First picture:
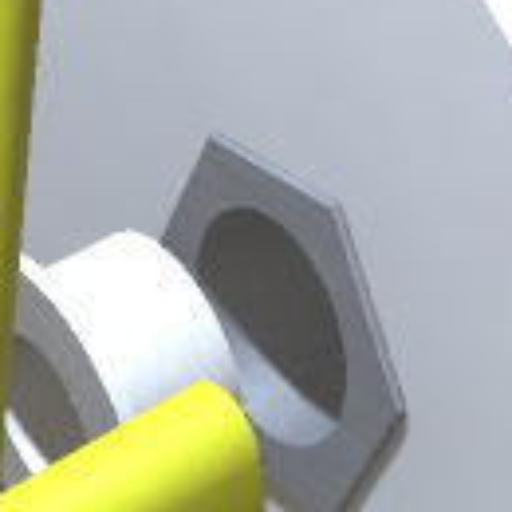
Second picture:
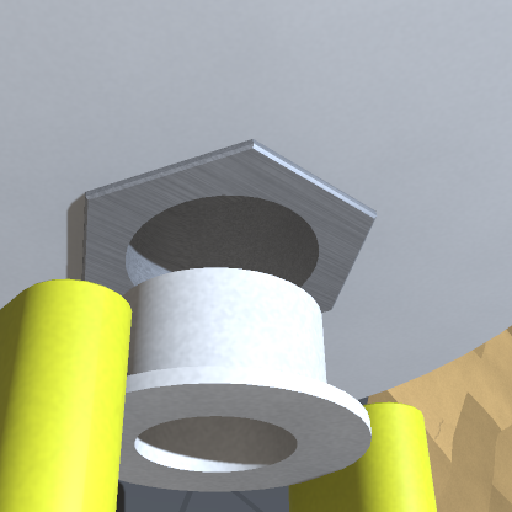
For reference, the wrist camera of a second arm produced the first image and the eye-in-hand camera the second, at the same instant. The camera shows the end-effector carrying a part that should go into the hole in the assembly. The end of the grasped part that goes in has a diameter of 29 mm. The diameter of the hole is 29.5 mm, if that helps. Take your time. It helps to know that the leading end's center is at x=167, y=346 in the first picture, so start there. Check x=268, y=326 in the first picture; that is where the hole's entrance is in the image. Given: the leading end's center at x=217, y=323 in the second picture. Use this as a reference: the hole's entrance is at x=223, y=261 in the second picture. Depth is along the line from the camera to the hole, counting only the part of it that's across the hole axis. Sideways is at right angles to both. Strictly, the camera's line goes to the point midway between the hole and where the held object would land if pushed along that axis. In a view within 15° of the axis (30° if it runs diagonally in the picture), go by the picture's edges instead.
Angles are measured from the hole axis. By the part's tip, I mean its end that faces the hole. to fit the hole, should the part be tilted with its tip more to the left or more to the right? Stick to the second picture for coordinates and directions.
left
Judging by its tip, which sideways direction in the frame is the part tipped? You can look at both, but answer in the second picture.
Right
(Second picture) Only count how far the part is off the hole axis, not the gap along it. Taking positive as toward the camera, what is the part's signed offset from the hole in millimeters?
+3 mm
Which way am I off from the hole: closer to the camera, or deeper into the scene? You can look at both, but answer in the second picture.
Closer to the camera.
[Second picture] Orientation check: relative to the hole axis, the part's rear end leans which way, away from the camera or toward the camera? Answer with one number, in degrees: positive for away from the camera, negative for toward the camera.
5
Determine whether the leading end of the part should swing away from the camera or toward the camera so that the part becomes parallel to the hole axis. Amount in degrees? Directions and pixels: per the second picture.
5° away
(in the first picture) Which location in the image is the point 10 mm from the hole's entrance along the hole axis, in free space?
x=201, y=355
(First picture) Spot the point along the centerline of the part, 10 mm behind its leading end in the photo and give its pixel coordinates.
x=96, y=385
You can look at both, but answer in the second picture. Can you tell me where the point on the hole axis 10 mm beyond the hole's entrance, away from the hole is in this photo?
x=227, y=315
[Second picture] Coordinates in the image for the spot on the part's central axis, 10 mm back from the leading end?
x=217, y=389
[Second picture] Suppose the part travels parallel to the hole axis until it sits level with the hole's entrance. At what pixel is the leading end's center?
x=212, y=251
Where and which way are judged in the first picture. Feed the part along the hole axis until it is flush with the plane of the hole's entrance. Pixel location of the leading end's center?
x=254, y=309
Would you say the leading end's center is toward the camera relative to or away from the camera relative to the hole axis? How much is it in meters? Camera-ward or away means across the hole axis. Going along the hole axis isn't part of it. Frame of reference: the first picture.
0.002 m away
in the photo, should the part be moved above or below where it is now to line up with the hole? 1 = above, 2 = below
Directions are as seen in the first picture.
2
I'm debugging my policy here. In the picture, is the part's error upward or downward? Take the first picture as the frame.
Upward
